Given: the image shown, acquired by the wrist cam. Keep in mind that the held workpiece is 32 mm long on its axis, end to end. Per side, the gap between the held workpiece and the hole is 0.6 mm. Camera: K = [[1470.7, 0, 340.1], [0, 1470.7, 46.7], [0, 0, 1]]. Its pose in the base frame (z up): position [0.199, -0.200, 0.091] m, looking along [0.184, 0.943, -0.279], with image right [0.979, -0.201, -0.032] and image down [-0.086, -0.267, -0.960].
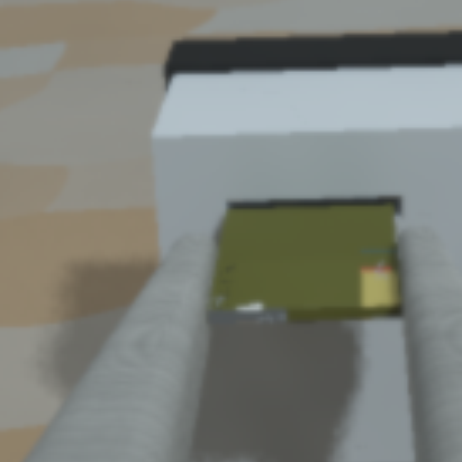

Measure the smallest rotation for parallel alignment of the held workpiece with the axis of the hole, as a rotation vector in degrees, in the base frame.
[0, 0, 0]

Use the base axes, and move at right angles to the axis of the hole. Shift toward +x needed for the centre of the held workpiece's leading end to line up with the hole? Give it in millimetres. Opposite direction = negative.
0.5

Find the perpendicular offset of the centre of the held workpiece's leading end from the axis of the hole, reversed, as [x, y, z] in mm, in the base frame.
[0.5, -0.1, 0.0]

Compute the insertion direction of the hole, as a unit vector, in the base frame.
[0.20, 0.98, 0.00]

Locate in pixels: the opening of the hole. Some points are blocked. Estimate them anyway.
(314, 210)

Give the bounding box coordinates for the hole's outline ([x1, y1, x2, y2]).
[226, 197, 401, 223]

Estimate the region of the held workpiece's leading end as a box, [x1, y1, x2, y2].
[226, 204, 393, 222]

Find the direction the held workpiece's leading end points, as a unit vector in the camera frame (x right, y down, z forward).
[0.00, -0.28, 0.96]

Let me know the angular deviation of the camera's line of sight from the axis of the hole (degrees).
23°

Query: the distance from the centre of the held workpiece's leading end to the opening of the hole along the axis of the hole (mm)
1.2 mm

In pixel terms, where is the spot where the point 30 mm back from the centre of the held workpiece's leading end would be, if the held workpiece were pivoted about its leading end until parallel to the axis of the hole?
(305, 307)

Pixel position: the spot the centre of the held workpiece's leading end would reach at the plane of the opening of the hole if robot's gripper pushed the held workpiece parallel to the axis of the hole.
(310, 210)

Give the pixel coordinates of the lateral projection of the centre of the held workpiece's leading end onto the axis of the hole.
(313, 213)
